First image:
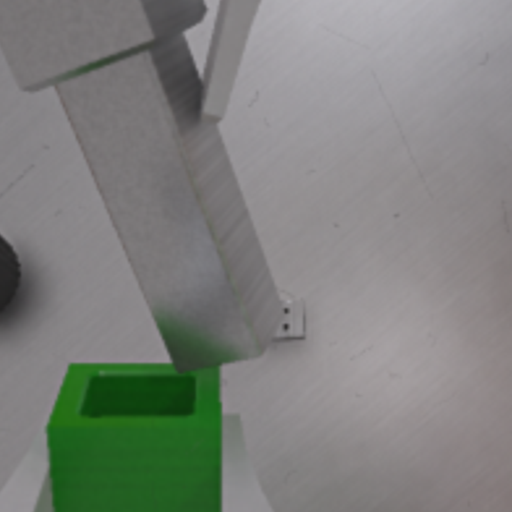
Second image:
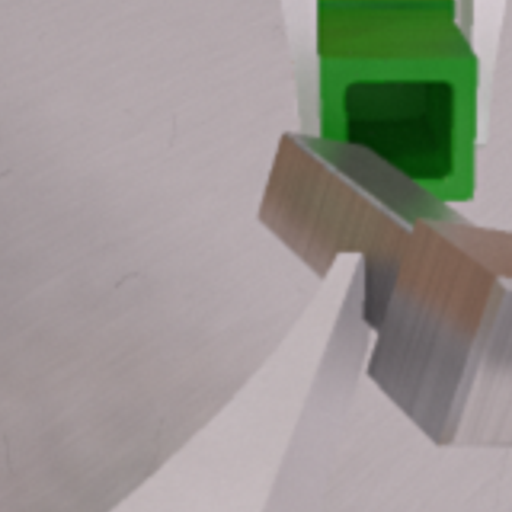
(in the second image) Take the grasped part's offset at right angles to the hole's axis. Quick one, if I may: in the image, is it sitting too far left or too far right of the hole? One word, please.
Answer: left
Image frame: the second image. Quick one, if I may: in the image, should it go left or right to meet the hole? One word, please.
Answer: right
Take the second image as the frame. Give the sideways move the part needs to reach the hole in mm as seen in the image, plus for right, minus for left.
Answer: +15 mm
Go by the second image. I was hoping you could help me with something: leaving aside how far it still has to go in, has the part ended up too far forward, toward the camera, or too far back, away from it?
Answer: back
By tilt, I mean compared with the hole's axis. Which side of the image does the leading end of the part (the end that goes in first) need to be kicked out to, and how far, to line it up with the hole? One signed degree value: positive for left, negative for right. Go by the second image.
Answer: -20°
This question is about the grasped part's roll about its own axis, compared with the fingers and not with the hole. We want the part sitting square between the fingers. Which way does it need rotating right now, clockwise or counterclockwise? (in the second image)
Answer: It needs rotating counterclockwise, by 24°.
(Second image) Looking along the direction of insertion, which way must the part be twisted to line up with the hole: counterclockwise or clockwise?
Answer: counterclockwise
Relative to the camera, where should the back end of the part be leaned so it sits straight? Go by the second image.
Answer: Toward the camera
